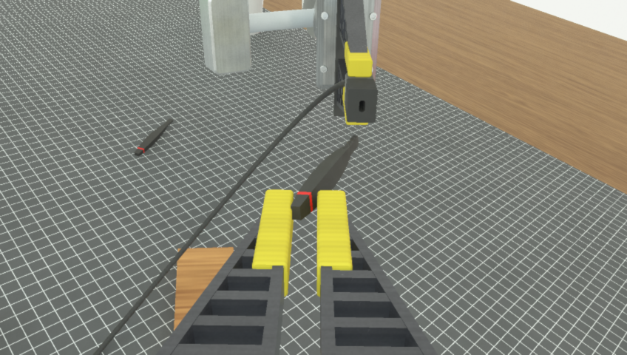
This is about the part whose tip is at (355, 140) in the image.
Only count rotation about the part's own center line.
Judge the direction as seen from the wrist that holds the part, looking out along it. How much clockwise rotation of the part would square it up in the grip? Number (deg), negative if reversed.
6
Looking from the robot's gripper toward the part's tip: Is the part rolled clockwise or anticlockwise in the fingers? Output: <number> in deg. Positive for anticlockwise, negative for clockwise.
6
